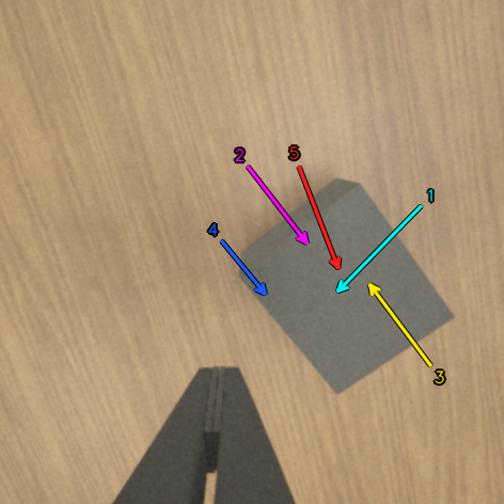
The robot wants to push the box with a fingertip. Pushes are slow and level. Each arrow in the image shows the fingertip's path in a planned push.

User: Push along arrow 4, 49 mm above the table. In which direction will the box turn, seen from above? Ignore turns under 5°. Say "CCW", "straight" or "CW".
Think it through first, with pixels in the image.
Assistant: The push goes from (222, 241) to (264, 293).
In the image, it goes mostly down.
The center of mass is at (336, 281). Projected to the push's height, it's at (344, 291).
The push's line passes left of the center of mass.
Pushing down, left of the center of mass, turns it counterclockwise.
Answer: CCW
